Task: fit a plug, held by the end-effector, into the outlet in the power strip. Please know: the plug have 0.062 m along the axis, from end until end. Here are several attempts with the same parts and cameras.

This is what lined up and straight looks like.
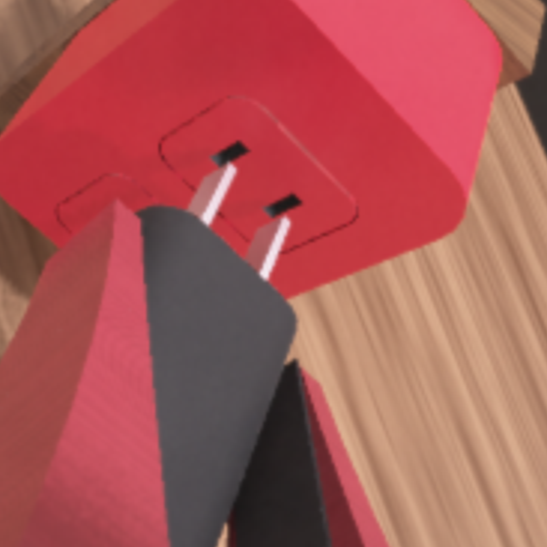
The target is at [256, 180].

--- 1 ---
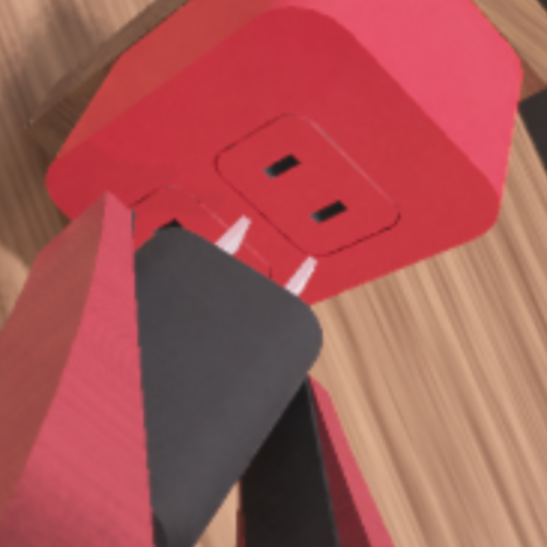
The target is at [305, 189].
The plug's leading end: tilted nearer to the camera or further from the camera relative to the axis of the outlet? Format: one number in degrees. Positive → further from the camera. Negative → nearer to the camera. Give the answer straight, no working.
+16
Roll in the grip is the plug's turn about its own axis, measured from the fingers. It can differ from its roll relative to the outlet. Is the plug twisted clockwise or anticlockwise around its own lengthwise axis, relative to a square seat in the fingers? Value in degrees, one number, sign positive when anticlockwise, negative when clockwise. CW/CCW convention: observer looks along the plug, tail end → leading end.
+27
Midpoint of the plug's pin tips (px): [273, 252]
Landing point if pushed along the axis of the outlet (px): [300, 179]
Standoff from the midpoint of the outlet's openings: 1.80 cm

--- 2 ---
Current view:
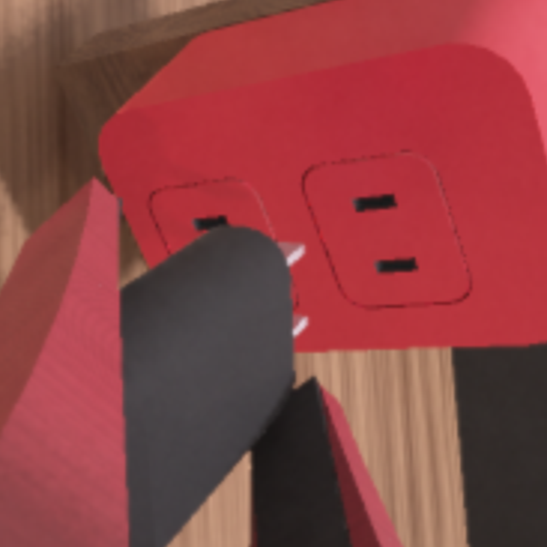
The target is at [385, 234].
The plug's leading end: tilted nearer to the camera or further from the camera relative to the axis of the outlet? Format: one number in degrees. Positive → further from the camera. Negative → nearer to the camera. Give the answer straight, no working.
+13
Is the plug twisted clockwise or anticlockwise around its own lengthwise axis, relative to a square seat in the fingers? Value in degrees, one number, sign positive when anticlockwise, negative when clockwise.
-35
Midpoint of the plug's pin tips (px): [288, 282]
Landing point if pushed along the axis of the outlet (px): [312, 241]
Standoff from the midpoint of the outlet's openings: 1.26 cm

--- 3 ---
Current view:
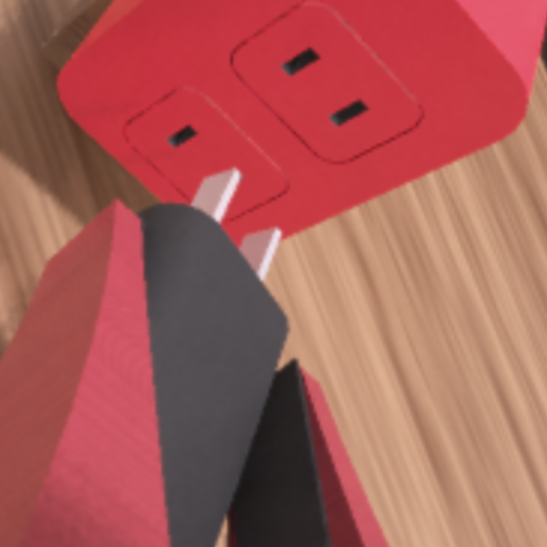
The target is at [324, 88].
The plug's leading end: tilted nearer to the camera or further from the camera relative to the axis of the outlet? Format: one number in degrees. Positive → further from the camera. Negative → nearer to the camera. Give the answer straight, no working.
+4
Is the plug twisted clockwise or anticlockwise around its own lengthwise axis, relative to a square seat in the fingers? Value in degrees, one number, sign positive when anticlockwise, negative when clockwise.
-12
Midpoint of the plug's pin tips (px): [243, 205]
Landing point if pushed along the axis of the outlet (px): [288, 110]
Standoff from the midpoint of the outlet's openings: 2.50 cm

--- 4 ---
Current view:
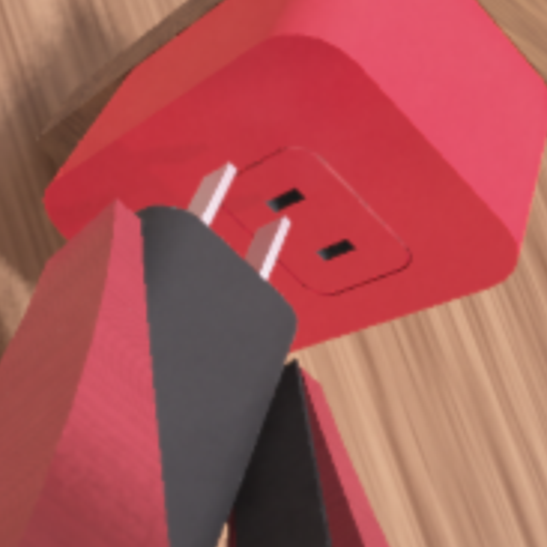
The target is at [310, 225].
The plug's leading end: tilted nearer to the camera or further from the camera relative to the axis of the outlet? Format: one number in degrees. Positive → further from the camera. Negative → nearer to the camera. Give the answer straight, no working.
+1
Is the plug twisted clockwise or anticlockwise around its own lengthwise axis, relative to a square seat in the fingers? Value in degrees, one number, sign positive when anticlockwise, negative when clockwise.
0
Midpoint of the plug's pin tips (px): [248, 198]
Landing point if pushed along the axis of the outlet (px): [259, 175]
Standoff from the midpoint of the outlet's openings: 0.57 cm

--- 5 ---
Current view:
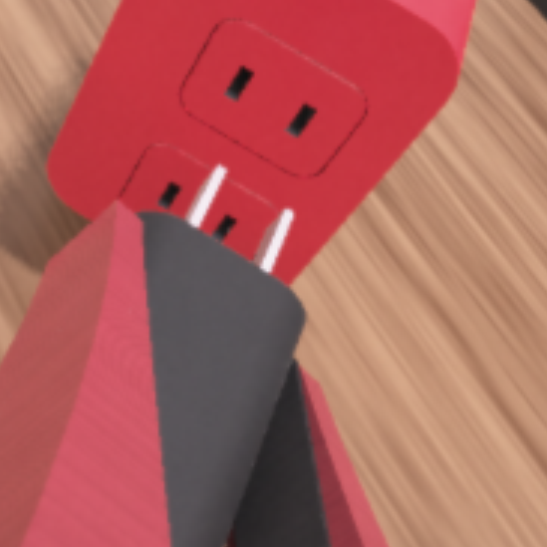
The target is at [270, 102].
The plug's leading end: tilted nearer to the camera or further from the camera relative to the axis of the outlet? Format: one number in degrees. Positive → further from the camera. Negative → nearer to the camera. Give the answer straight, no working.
-6
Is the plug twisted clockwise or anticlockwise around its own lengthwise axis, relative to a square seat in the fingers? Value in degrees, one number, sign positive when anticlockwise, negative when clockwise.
+16
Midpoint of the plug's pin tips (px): [248, 198]
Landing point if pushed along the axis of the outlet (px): [283, 119]
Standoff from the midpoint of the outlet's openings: 2.28 cm

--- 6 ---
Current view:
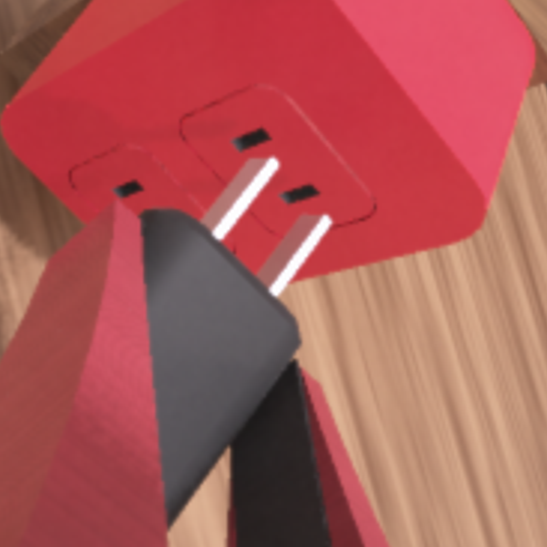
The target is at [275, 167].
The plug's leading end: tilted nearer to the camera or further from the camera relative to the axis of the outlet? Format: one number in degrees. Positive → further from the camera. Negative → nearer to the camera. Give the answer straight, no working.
-18
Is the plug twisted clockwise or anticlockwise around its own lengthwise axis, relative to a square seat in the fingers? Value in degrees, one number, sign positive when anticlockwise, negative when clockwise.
-4
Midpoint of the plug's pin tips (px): [291, 188]
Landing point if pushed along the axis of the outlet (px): [308, 154]
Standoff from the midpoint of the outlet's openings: 0.76 cm

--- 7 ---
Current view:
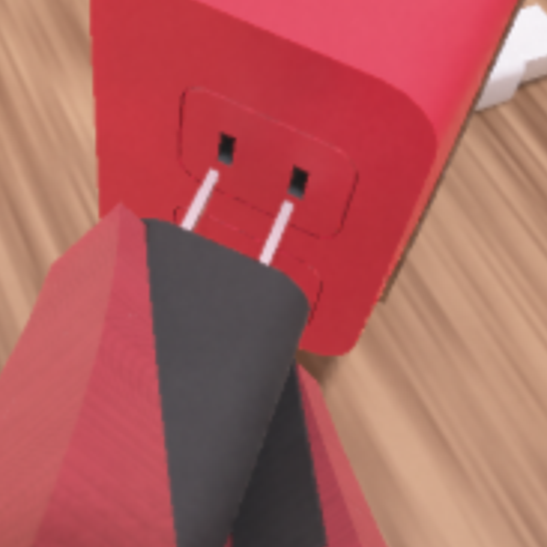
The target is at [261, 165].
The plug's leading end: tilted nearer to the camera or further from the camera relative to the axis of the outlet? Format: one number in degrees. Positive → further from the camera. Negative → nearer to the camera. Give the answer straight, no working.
+9
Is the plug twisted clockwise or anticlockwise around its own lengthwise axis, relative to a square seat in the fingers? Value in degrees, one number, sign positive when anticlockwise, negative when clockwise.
+30
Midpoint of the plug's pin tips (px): [247, 197]
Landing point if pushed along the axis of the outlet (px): [257, 182]
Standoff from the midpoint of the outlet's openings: 0.35 cm
